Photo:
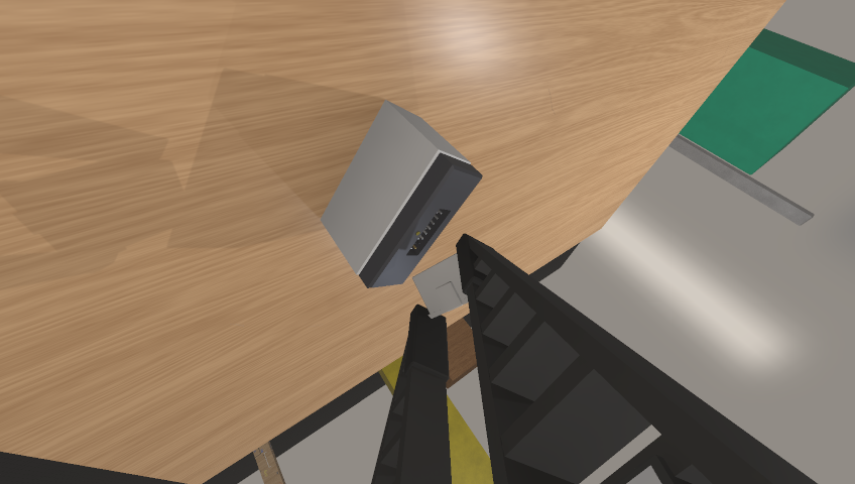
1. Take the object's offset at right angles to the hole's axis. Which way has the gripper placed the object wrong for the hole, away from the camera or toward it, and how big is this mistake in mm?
Away from the camera, 1.9 mm.
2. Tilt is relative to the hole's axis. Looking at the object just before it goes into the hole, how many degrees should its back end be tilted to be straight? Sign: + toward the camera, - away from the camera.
+21°
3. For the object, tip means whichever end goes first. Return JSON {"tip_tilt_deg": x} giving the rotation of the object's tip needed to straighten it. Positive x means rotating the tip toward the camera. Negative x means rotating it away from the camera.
{"tip_tilt_deg": -21}
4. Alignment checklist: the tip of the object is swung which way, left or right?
right
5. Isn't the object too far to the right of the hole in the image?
No
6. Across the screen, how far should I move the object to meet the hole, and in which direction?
4.7 mm to the right
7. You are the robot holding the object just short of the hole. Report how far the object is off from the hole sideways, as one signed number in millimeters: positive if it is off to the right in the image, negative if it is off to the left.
-4.7 mm
